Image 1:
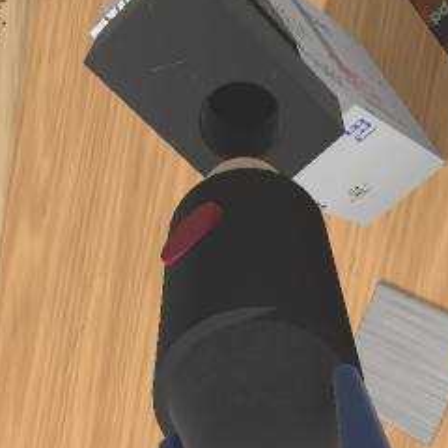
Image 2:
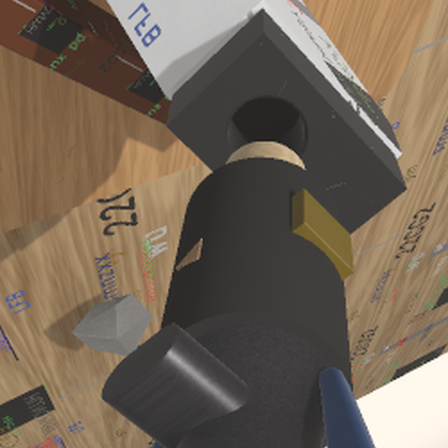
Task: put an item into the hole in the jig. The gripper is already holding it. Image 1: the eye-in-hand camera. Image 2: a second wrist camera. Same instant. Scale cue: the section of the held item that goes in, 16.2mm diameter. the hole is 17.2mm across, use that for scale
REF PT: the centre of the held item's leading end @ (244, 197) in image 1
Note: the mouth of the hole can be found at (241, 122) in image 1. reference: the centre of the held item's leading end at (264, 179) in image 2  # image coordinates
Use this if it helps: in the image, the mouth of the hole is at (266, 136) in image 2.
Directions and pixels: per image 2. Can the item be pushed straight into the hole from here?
Not yet. Tilt the item's rear end 3° right and 2° toward the camera, pivoting on its tip. Move the item 1 mm right and 3 mm away from the camera. Then slide it straight in.
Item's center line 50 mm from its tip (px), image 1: (254, 338)
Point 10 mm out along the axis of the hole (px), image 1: (241, 140)
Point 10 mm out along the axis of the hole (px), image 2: (267, 153)
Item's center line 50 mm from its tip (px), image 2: (254, 332)
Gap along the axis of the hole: 30 mm
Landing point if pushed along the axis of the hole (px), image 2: (262, 123)
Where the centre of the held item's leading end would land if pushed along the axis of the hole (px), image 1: (246, 135)
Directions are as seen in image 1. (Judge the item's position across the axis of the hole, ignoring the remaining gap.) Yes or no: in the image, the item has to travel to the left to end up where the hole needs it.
Yes
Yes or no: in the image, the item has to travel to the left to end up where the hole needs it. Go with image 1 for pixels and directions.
Yes
